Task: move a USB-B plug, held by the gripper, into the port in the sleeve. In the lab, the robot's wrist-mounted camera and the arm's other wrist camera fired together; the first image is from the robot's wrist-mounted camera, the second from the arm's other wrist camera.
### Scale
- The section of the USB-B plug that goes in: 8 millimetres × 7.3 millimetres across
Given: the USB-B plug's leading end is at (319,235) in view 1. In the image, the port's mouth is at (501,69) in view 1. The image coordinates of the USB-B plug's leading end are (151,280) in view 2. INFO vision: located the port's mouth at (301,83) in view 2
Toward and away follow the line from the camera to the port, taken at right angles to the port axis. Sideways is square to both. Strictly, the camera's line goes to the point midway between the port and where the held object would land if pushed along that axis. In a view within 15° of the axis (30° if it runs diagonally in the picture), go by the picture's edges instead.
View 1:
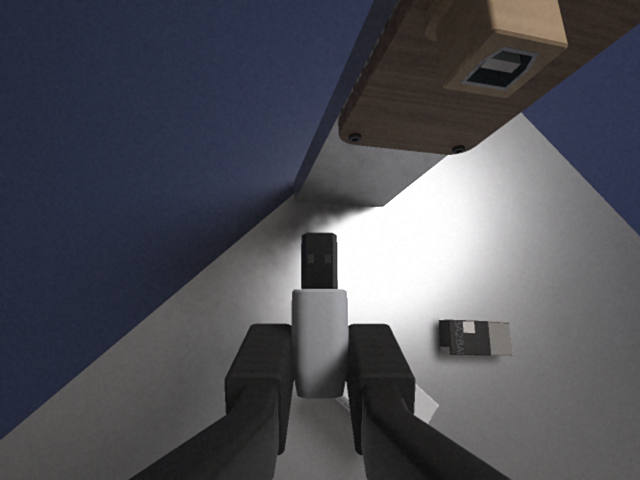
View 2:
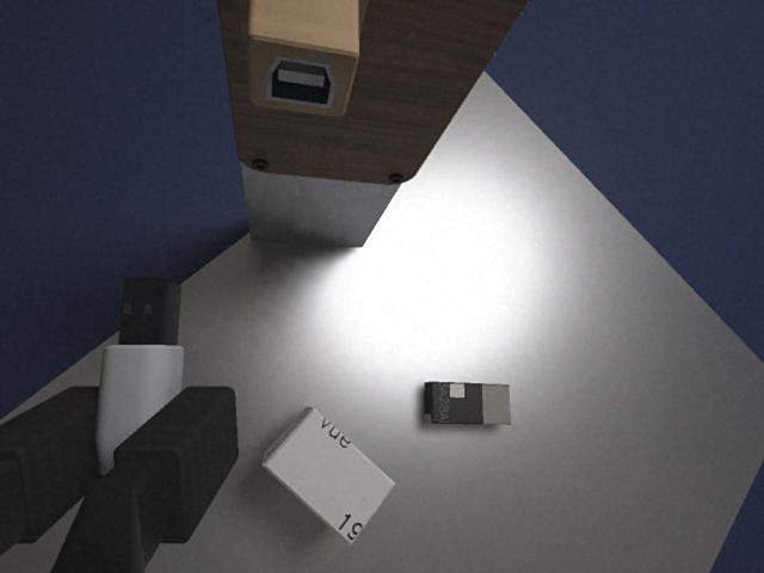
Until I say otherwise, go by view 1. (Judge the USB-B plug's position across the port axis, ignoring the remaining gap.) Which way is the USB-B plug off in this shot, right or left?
It's off to the left.
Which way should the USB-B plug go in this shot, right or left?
It should go right.
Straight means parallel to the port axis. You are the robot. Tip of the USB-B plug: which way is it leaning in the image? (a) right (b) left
a
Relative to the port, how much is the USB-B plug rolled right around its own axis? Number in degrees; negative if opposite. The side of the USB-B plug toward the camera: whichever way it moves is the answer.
-14
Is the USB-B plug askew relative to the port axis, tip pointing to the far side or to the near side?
near side
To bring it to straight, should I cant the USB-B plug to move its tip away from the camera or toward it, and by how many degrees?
Tip away from the camera, 5°
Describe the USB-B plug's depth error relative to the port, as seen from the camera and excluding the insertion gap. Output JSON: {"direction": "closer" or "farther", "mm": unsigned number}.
{"direction": "farther", "mm": 16}
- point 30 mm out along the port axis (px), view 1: (530,238)
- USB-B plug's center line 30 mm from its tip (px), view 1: (320,376)
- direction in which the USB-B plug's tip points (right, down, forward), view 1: [0.00, -0.99, 0.16]
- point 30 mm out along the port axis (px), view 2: (296,284)
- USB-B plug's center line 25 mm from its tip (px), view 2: (139,420)
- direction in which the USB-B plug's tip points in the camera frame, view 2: [0.00, -0.99, 0.16]
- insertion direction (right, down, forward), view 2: [-0.02, -0.97, 0.25]
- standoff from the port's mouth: 22 mm
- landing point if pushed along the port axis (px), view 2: (163,172)
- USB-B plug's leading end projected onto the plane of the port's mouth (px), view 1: (317,144)
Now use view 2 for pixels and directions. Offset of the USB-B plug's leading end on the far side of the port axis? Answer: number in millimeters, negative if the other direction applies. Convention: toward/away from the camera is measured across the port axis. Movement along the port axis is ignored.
35
